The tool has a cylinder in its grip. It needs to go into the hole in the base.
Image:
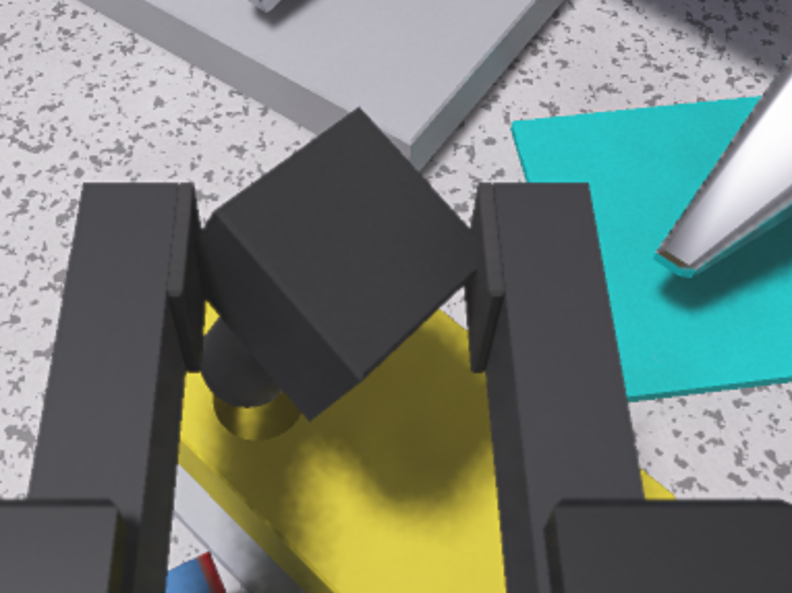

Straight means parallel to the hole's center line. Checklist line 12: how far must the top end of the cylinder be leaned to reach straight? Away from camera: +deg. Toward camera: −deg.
12.2°
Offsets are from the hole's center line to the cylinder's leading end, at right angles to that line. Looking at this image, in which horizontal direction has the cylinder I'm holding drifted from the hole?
To the left.
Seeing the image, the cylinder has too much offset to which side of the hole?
The left
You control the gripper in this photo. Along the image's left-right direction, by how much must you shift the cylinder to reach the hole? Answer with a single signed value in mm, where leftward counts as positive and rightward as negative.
-1.4 mm
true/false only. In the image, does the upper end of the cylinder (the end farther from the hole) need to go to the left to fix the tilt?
true
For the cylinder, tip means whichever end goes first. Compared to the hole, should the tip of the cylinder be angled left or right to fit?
Right.
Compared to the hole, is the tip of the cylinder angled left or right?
Left.
